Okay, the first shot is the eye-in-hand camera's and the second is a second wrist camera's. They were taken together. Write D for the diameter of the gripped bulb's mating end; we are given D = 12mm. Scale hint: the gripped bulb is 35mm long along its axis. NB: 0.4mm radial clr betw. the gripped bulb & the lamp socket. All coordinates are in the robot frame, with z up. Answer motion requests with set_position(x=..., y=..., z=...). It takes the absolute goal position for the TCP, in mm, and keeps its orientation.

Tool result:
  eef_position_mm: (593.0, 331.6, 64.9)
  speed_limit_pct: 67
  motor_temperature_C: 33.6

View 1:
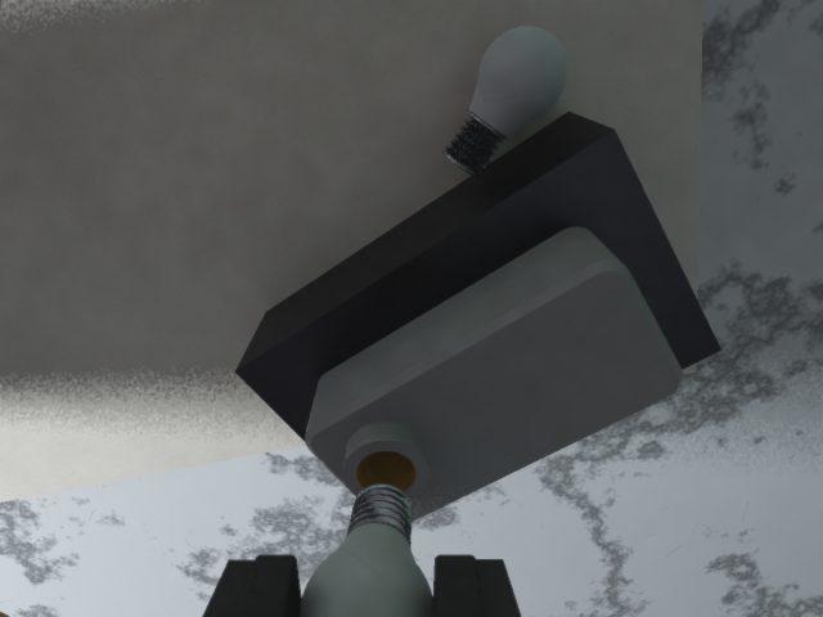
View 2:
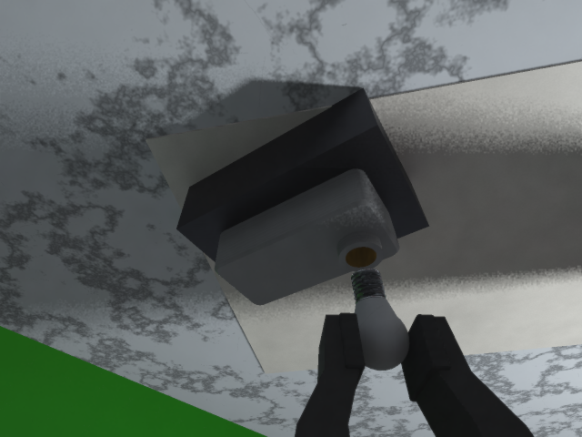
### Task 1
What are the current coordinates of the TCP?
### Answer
(593.0, 331.6, 64.9)
